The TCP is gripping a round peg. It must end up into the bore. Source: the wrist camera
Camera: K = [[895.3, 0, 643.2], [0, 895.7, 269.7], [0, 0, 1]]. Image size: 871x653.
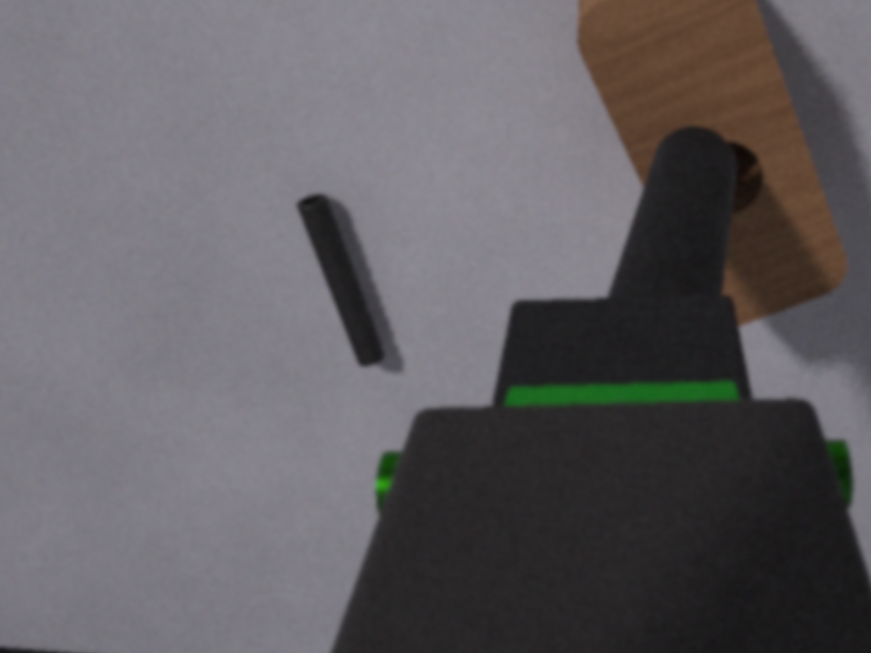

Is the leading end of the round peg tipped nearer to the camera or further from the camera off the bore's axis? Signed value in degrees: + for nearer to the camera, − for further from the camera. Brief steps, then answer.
Leading end at x=694, y=165
50 mm back along its center line: x=667, y=289
If it were straight, that would be at x=725, y=299
The difference has a component of 20.7 px nearer to the camera
At about 5.41 px/mm, that's 20.7 / 5.41 = 3.8 mm
Its rear end leans asin(3.8 / 50) = 4° that way, so its leading end points further from the camera
Answer: -4

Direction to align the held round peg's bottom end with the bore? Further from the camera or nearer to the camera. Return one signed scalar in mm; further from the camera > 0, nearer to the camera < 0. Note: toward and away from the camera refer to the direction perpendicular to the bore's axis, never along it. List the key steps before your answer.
Leading end at x=694, y=165, bore at x=721, y=179
Gap along the axis ≈ 7.6 mm
Pushed straight in, it lands at x=691, y=151
Its miss has a component of 35.8 px nearer to the camera
Scale that way ≈ 4.27 px/mm
Offset = 35.8 / 4.27 = 8.4 mm
Answer: +8.4

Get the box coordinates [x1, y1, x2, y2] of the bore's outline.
[679, 140, 763, 217]

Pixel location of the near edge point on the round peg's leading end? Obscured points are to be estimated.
x=684, y=126

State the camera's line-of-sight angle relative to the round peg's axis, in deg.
23

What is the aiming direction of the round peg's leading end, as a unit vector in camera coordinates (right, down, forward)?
[0.13, -0.48, 0.86]

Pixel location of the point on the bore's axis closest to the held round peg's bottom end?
x=726, y=195
